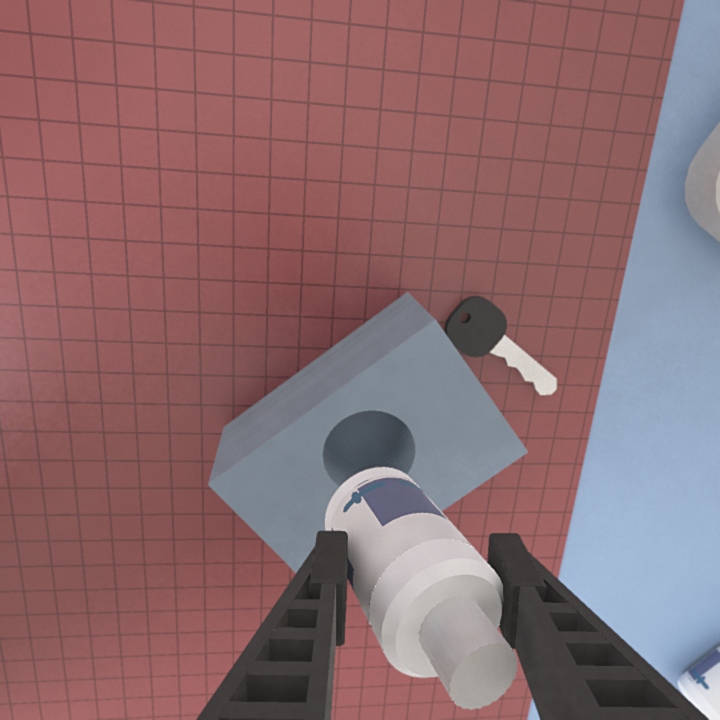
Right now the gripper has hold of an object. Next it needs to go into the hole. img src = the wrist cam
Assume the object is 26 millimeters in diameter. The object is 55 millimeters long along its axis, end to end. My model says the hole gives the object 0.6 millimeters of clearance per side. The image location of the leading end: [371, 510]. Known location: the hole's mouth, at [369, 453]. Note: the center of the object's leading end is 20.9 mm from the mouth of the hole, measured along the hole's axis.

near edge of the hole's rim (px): [359, 412]
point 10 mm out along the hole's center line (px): [374, 471]
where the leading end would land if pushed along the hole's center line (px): [361, 469]
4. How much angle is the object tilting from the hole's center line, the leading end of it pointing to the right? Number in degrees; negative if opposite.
-12.4
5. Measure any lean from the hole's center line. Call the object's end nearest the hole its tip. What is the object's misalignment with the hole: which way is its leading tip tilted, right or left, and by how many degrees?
Left, 12.4 degrees
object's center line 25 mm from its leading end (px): [411, 568]
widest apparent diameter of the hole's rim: 94 px
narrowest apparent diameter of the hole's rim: 83 px
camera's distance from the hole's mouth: 16.3 cm
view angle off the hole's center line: 29.0°
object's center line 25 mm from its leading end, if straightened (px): [387, 576]
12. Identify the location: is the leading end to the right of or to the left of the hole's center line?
left
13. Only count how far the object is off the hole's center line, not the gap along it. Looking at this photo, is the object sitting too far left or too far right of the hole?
It's sitting too far left.
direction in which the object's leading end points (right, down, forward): [-0.32, -0.26, 0.91]
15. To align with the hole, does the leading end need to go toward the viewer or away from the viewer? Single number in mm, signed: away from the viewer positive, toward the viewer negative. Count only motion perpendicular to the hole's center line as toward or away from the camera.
-4.5
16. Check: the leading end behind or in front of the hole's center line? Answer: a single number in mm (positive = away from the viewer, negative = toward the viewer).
4.5
